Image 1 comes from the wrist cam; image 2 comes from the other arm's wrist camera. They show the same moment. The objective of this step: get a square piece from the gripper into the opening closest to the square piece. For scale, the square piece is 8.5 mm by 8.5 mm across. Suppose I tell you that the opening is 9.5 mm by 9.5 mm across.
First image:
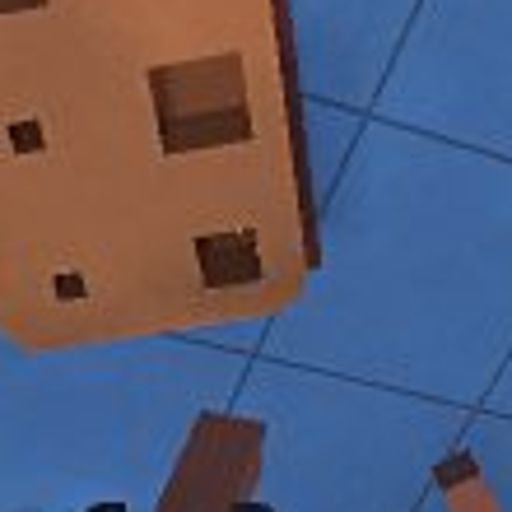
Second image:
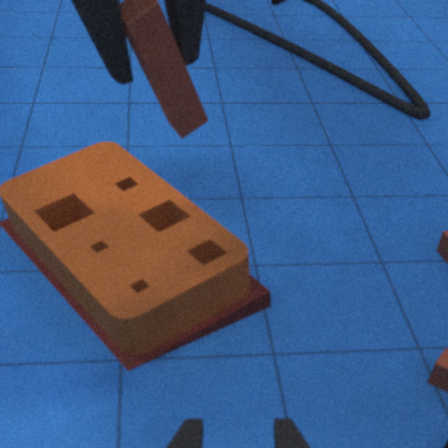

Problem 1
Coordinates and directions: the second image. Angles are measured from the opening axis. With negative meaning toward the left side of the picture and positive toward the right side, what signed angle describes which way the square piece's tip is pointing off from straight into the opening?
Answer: +15.6°
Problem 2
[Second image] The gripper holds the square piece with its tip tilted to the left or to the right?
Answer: The tip is tilted to the right.
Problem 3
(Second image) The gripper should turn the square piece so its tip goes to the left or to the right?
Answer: So the tip goes to the left.
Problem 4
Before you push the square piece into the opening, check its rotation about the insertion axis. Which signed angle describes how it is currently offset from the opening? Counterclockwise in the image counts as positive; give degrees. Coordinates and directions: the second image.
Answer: -10.3°
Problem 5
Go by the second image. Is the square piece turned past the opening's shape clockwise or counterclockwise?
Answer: clockwise
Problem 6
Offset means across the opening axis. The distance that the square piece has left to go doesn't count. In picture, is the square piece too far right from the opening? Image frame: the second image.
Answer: No
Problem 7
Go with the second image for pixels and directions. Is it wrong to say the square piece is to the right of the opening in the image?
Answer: Yes
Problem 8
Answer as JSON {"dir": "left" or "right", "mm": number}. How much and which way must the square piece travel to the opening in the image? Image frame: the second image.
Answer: {"dir": "right", "mm": 0.7}
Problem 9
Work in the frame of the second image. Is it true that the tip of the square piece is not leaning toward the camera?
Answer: Yes
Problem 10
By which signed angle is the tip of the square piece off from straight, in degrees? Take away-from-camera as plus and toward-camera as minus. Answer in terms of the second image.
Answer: +10.9°
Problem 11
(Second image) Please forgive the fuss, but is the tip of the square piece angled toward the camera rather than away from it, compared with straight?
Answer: No
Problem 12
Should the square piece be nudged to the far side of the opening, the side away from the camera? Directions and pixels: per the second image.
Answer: Yes
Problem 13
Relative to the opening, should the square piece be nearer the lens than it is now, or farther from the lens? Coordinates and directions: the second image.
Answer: Farther
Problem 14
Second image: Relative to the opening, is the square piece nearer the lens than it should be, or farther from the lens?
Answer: Nearer
